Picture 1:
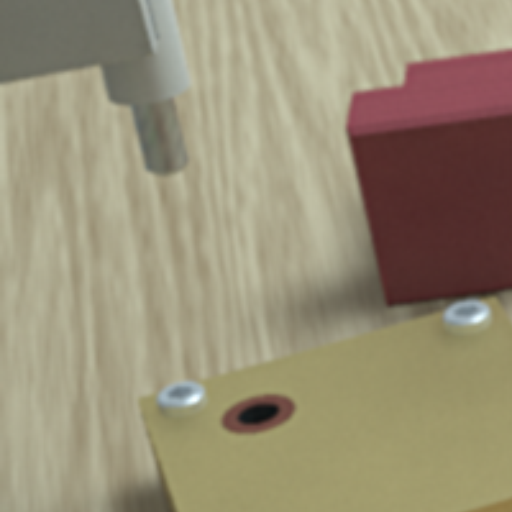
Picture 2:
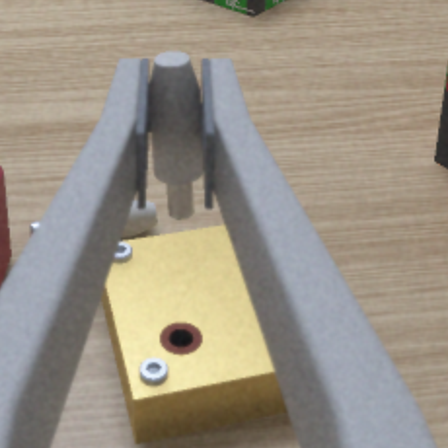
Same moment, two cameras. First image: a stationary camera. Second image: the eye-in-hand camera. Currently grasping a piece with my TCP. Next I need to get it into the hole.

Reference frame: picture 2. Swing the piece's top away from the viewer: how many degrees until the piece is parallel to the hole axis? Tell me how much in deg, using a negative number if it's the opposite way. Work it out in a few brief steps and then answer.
Bottom at (181, 214)
30 mm back along its center line: (173, 88)
If it were straight, that would be at (181, 89)
The difference has a component of 1.5 px away from the viewer
At about 2.49 px/mm, that's 1.5 / 2.49 = 0.6 mm
Its top leans asin(0.6 / 30) = 1° that way, so its bottom points toward the viewer
=> -1

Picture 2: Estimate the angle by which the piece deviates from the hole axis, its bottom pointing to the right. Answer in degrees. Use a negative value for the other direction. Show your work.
Bottom at (181, 214)
30 mm back along its center line: (173, 88)
If it were straight, that would be at (181, 89)
The difference has a component of 8.1 px to the left
At about 5.08 px/mm, that's 8.1 / 5.08 = 1.6 mm
Its top leans asin(1.6 / 30) = 3° that way, so its bottom points to the right
=> 3

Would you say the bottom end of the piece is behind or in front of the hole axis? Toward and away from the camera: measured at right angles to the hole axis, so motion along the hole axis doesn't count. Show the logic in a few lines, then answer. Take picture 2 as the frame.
Picture 2: bottom at (181, 214), hole at (181, 338)
Picture 1: bottom at (168, 170), hole at (258, 414)
Let g be the gap along the axis, d the offset away from picture 2's camera, and s the offset to the right in picture 2
s ≈ 0.0 mm
In picture 2 it looks 24.2 mm out along the axis: 0.71 g + 0.7 d = 24.2
In picture 1 it looks -3.1 mm across the axis (right is positive): 0.98 d - 0.18 s = -3.1
Solving: g = 37.2 mm, d = -3.2 mm
=> In front
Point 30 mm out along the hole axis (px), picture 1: (206, 216)
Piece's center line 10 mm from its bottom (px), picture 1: (150, 97)
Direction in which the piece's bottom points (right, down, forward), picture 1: [0.11, 0.87, 0.47]
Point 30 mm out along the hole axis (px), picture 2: (181, 232)
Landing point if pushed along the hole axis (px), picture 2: (181, 348)
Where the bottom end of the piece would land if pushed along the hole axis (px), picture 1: (235, 418)

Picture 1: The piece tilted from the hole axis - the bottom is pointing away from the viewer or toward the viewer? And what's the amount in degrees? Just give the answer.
Toward, 3°

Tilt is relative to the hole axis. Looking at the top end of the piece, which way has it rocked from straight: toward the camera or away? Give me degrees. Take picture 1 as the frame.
Away from the camera, 3°
